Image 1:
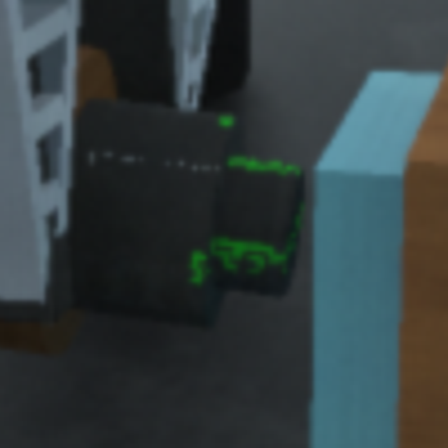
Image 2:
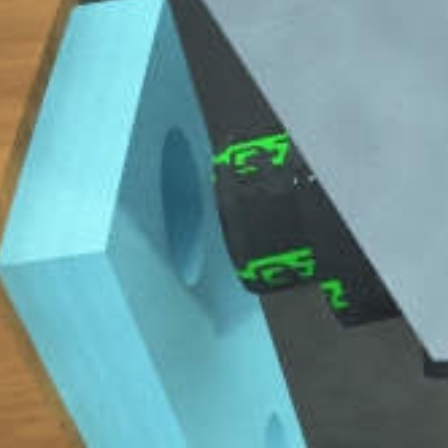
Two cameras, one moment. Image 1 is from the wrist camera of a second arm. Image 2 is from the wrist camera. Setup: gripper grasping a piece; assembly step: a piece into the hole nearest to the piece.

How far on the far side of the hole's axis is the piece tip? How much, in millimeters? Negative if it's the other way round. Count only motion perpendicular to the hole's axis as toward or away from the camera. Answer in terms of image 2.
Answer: -3
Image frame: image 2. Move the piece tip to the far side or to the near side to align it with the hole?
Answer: far side
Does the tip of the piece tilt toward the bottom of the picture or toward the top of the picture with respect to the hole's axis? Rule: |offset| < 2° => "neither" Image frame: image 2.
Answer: down
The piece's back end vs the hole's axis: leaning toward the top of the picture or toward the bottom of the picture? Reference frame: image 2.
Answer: up
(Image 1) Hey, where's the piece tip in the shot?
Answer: (295, 232)
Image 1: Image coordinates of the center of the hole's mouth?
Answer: (339, 254)
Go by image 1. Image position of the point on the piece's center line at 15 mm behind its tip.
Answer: (175, 215)
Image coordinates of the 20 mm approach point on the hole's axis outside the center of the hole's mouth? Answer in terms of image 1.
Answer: (178, 240)
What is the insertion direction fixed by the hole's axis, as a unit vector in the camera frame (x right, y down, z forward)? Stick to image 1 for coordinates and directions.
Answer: [0.97, 0.07, -0.22]
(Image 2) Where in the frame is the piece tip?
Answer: (237, 217)
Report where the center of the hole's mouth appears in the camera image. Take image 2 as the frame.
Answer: (183, 205)
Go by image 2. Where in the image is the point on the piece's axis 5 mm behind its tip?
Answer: (285, 206)
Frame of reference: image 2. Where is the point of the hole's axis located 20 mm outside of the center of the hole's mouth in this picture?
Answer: (375, 182)
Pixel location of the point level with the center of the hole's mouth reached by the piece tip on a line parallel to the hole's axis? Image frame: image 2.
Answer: (177, 225)
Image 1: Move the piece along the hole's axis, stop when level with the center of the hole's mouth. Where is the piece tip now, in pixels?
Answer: (344, 236)
